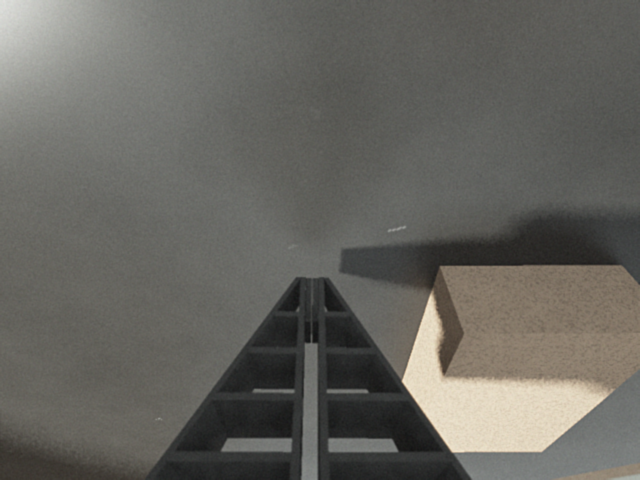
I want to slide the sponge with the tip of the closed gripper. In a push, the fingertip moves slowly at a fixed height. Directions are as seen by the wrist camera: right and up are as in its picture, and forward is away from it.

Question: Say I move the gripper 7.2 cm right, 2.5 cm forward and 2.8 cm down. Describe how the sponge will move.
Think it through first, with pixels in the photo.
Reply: The push goes from (312, 289) to (491, 349).
In the photo, it goes mostly right.
The center of mass is at (498, 372).
The push's line passes above the center of mass.
Pushing right, above the center of mass, turns it clockwise.
Answer: It slides, and turns clockwise by about 15° (seen from above).

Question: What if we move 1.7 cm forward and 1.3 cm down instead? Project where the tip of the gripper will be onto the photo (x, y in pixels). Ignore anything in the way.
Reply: (313, 317)

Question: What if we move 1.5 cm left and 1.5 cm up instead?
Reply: (267, 245)
